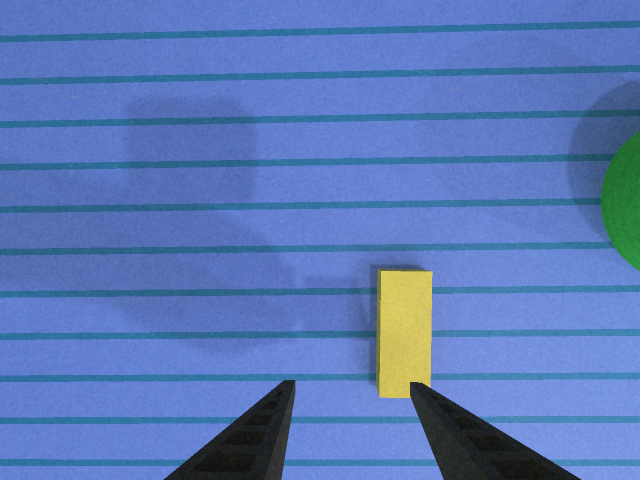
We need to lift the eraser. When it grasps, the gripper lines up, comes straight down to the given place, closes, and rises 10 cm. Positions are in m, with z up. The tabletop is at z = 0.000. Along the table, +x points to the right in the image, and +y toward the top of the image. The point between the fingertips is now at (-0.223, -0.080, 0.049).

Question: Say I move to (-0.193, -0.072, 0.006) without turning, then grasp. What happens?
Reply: It's held firmly, and lifts cleanly.

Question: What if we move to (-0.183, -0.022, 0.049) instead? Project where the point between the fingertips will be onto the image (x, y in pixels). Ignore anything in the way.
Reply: (459, 231)

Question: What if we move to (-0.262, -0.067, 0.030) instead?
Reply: (259, 337)

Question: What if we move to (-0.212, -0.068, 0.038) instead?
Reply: (376, 345)

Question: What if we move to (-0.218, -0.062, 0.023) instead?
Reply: (359, 321)

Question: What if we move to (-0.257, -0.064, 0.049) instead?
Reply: (261, 342)

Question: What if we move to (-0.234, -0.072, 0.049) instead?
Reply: (321, 365)

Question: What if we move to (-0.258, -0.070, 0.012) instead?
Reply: (273, 333)
